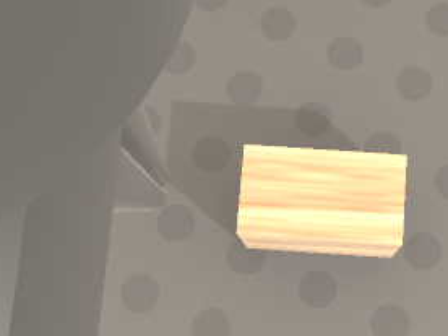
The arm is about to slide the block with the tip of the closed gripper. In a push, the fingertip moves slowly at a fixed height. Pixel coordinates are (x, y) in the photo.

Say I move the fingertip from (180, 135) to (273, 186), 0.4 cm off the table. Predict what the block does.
It slides along with almost no turn.
